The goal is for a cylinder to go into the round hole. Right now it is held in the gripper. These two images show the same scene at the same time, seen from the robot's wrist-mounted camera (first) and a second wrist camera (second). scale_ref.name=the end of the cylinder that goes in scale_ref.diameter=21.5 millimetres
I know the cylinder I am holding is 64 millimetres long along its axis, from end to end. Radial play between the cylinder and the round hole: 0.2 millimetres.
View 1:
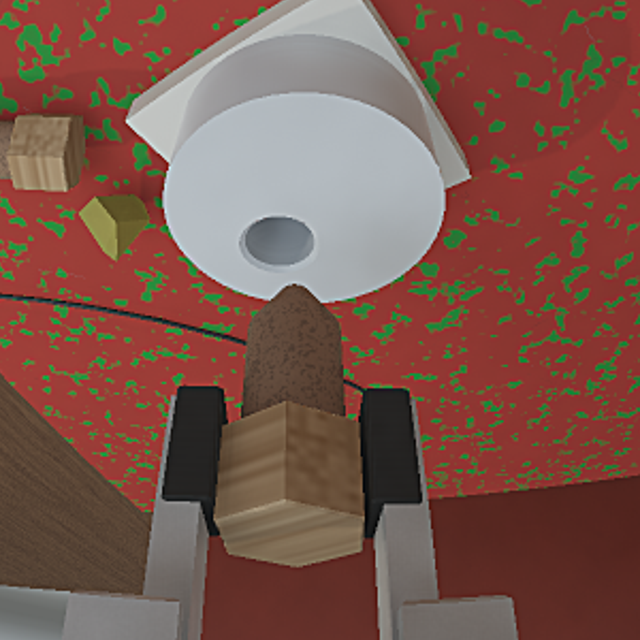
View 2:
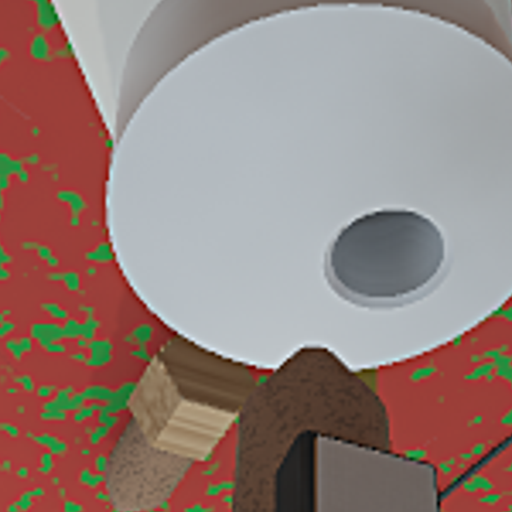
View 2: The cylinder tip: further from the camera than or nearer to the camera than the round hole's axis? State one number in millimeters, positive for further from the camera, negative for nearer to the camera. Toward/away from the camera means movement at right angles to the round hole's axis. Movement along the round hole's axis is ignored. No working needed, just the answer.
-16

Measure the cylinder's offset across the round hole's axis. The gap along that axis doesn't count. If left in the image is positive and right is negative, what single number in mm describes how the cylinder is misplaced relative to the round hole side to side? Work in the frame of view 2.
+16 mm
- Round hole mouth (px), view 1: (279, 245)
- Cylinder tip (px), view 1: (294, 294)
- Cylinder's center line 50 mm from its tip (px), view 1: (292, 475)
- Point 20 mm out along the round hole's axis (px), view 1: (277, 294)
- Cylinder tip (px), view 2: (313, 363)
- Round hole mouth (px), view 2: (389, 260)
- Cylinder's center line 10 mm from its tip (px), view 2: (313, 410)
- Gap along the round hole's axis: 39 mm
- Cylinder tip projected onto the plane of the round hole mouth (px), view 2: (293, 211)
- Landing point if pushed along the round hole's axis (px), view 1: (297, 193)

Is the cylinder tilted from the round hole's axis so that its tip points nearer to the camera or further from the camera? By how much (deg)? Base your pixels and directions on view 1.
Further, 5.9°
